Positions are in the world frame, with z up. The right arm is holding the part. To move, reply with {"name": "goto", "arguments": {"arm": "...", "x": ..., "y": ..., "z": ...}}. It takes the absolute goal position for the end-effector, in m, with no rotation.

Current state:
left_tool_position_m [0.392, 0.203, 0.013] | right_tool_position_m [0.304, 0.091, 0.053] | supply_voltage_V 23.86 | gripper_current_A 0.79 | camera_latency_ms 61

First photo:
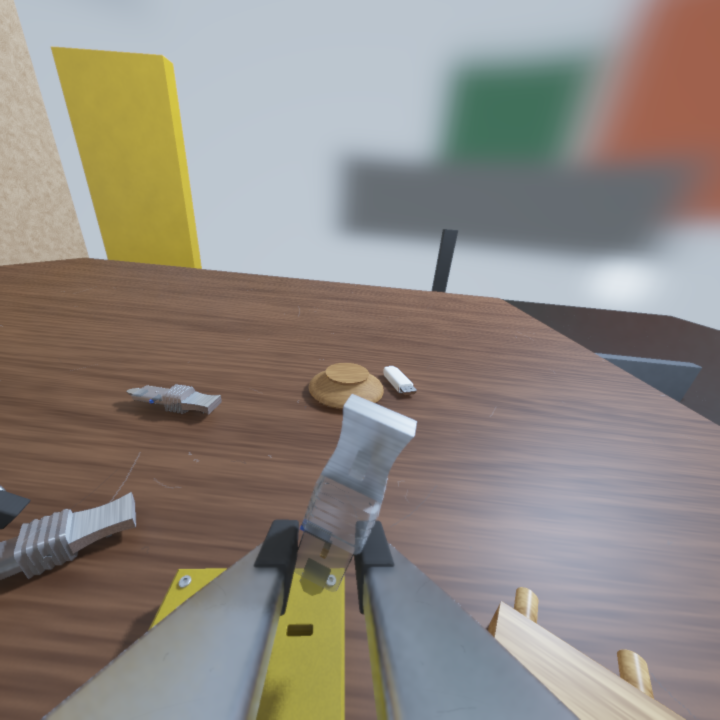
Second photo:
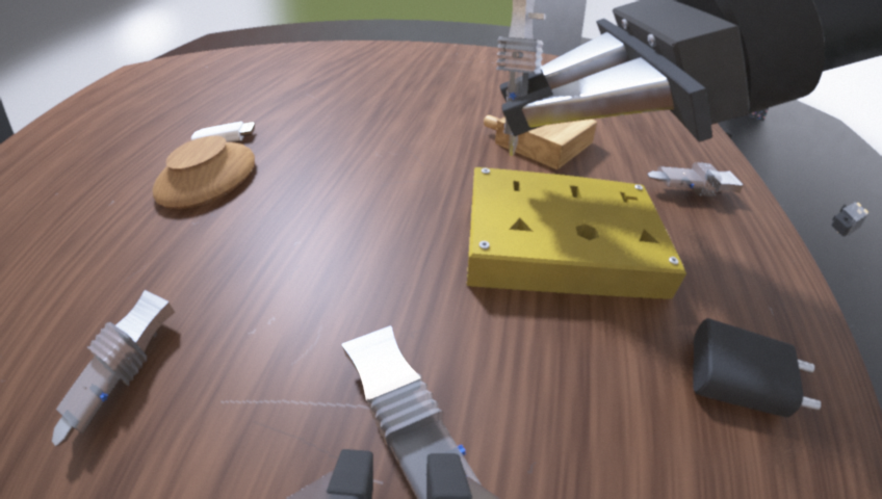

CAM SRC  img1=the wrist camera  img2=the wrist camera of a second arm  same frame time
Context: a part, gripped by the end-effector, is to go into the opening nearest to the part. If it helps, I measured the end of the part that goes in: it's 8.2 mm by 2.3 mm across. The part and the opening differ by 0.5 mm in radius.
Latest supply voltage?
23.86 V
